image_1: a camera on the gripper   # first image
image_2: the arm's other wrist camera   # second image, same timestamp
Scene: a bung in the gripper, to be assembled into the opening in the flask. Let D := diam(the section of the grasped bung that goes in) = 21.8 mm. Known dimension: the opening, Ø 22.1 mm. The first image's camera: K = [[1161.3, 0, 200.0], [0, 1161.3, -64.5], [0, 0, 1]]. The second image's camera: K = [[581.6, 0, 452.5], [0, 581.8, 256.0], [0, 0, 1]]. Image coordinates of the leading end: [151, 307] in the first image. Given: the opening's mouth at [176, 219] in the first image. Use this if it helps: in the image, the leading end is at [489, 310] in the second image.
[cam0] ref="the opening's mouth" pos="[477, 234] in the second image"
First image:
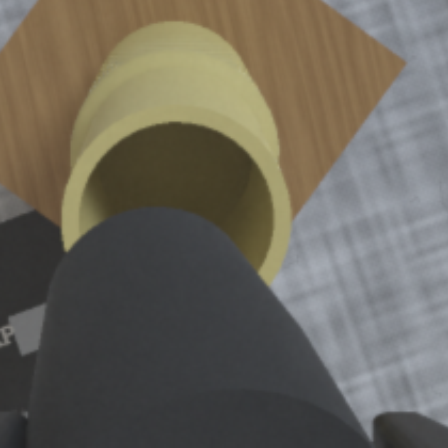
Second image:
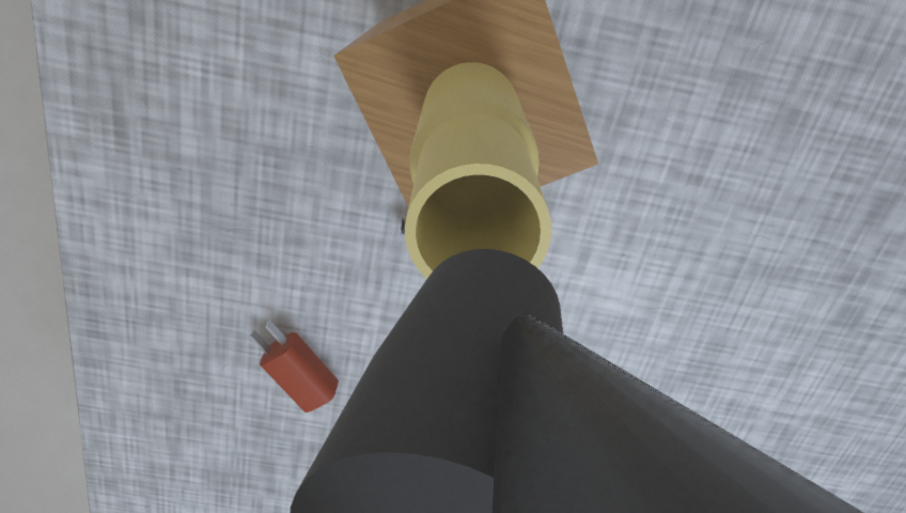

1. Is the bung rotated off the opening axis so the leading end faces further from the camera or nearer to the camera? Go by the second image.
nearer
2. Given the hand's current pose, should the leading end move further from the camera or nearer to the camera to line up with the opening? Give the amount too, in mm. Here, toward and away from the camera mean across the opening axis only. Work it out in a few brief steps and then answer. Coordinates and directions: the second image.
The second image: leading end at [489, 310], opening at [477, 234]
The first image: leading end at [151, 307], opening at [176, 219]
Let g be the gap along the axis, d the offset away from the second image's camera, and s the offset to the right in the second image
s ≈ 1.0 mm
In the second image it looks 10.0 mm out along the axis: 0.42 g + 0.91 d - 0.01 s = 10.0
In the first image it looks 7.4 mm out along the axis: 0.24 g - 0.54 d - 0.81 s = 7.4
Solving: g = 28.9 mm, d = -2.3 mm
Answer: further, 2.3 mm
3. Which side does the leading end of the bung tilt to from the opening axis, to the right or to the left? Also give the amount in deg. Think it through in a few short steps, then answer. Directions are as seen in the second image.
Leading end at [489, 310]
30 mm back along its center line: [440, 505]
If it were straight, that would be at [504, 500]
The difference has a component of 64.6 px to the left
At about 11.71 px/mm, that's 64.6 / 11.71 = 5.5 mm
Its back end leans asin(5.5 / 30) = 11° that way, so its leading end points to the right
Answer: right, 11°
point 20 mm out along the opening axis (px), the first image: [178, 271]
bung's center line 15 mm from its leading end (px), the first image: [173, 396]
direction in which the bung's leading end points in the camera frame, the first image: [-0.16, -0.13, 0.98]
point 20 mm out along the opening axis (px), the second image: [481, 291]
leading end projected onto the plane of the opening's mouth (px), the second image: [482, 222]
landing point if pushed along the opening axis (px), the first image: [155, 224]
